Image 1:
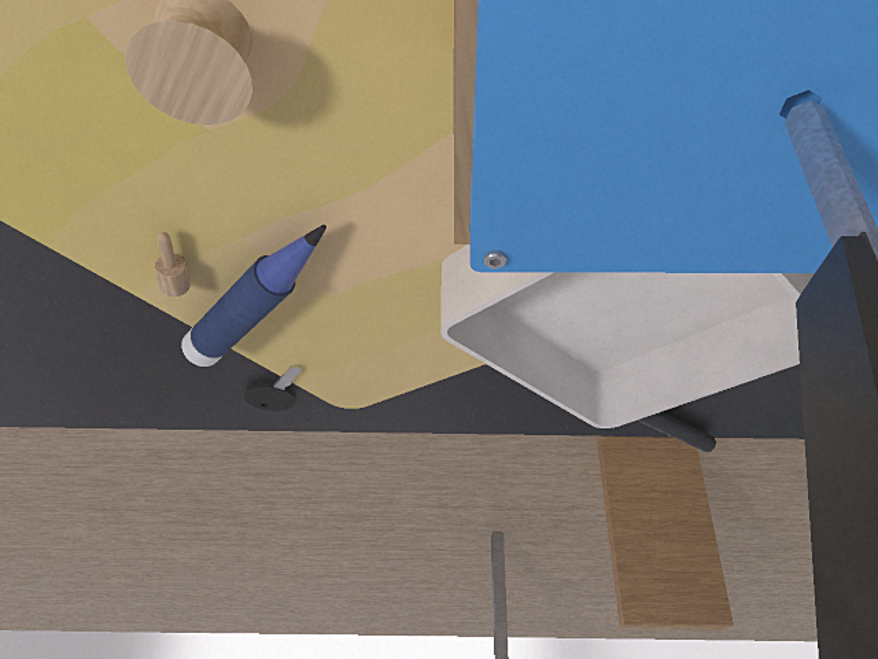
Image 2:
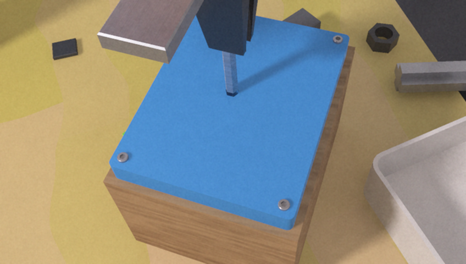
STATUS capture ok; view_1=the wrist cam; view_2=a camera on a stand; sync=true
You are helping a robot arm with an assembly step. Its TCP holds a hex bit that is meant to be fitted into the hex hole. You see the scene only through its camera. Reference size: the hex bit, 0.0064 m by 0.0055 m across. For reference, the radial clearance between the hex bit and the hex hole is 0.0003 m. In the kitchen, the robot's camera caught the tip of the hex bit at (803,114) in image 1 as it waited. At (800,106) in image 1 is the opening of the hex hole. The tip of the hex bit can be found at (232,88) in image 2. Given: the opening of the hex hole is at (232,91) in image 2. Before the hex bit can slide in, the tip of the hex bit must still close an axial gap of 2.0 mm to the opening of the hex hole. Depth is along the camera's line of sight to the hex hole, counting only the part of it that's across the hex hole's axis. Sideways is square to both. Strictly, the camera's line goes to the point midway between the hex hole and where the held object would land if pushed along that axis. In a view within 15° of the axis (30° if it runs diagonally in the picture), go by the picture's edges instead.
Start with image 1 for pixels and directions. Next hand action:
It's lined up and straight, so guide it straight in.
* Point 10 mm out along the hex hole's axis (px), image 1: (816,146)
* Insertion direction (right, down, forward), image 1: [0.01, -0.83, 0.56]
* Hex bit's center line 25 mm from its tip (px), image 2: (228,53)
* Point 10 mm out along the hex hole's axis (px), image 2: (231,78)
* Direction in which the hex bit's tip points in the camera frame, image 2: [0.06, 0.55, 0.83]
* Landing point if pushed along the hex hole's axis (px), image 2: (232,91)
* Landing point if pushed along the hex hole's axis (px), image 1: (800,106)
